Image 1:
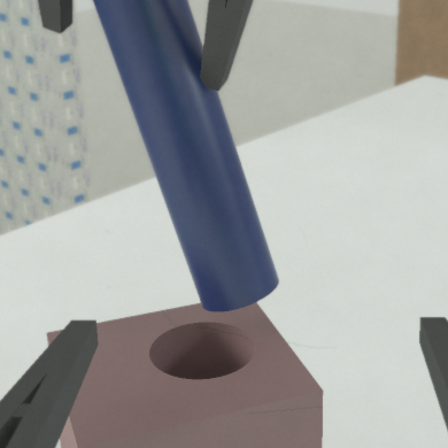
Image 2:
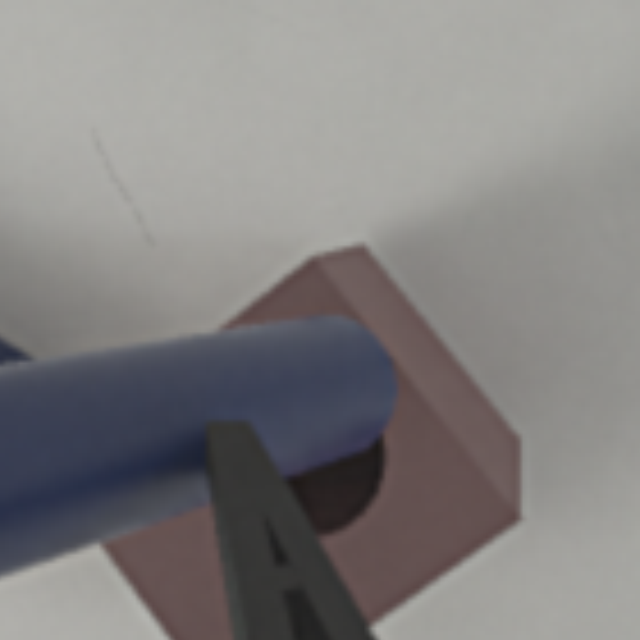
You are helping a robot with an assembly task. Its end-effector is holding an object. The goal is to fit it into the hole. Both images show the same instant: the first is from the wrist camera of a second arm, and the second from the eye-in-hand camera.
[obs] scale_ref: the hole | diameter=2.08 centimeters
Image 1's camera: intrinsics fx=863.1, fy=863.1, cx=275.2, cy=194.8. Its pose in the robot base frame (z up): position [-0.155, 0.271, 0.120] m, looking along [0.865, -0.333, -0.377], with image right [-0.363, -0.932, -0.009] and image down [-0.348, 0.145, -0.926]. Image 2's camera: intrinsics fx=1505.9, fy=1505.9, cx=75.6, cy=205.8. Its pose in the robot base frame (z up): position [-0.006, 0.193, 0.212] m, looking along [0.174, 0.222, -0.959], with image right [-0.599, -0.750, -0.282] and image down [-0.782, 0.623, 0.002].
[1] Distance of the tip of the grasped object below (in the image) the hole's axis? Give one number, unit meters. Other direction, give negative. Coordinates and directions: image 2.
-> -0.010

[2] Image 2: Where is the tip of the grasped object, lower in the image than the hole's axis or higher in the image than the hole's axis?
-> Higher

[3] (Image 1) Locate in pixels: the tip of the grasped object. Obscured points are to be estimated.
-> (240, 291)

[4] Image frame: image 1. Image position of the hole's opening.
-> (202, 349)

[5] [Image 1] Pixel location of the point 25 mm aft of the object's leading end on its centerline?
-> (201, 177)

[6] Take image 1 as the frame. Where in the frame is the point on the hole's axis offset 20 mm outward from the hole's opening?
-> (198, 257)

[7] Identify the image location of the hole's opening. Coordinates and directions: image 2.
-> (299, 453)

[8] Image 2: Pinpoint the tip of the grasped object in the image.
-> (329, 384)

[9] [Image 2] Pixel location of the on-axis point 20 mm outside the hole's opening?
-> (273, 483)

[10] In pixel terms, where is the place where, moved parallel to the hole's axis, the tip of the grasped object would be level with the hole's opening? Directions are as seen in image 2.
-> (338, 376)

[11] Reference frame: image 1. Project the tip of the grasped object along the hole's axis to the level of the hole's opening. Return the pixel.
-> (241, 328)
